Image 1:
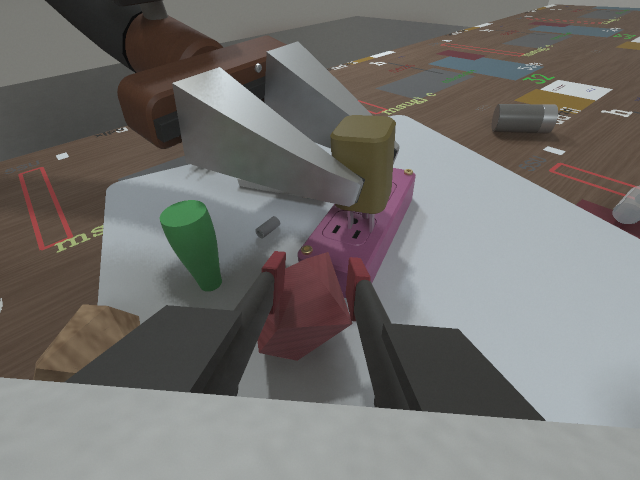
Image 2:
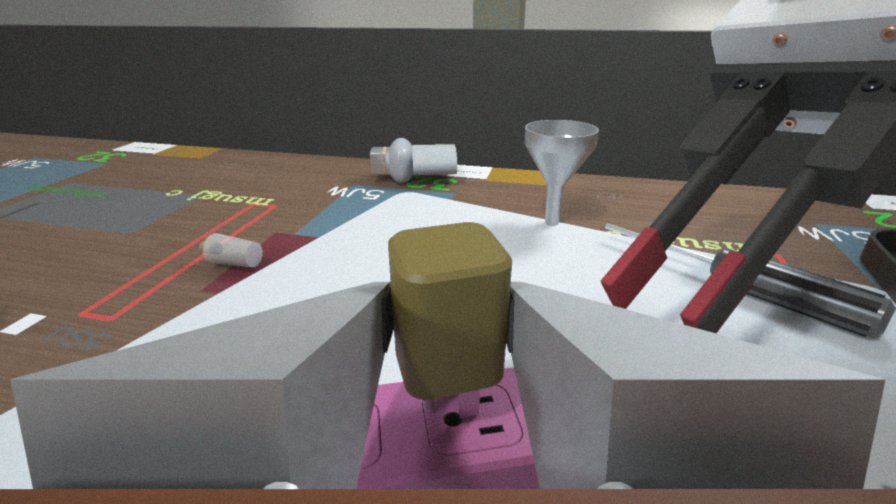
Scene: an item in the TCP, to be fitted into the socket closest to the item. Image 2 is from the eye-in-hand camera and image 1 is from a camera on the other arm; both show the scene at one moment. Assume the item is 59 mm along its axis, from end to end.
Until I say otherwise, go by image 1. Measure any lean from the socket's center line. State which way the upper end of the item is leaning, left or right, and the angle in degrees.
Left, 1.6 degrees
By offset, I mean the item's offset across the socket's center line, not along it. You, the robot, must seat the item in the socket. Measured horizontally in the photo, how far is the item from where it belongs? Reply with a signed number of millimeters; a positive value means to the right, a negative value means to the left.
+8.2 mm
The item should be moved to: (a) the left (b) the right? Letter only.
a
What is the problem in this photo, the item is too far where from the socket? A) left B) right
B
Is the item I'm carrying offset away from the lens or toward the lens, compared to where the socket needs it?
It's offset away from the lens.
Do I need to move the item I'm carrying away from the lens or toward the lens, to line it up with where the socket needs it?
I need to move it toward the lens.
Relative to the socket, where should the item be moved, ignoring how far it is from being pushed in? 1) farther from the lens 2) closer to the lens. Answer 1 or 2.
2
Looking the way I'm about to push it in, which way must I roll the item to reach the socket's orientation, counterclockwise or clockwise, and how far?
Clockwise, 5.7°.
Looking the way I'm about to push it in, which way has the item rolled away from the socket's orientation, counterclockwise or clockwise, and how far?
Counterclockwise, 5.7°.
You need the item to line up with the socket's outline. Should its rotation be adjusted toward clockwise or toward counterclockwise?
It should be adjusted toward clockwise.
